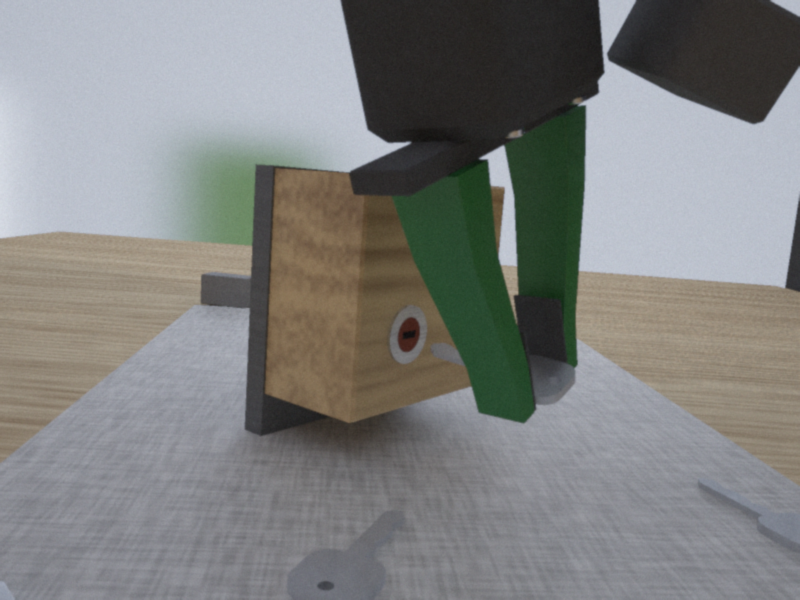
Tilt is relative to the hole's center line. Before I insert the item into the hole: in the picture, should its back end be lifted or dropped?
Lifted

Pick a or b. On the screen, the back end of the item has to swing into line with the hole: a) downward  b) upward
b

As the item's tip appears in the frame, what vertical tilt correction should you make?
Tip tilted down

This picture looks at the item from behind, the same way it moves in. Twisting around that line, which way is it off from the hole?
Counterclockwise.

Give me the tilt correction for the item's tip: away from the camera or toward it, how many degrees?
Away from the camera, 2°

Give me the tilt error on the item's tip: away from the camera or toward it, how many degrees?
Toward the camera, 2°

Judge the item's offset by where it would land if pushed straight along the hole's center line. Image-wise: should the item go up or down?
Up

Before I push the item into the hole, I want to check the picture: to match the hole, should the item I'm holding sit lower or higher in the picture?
higher
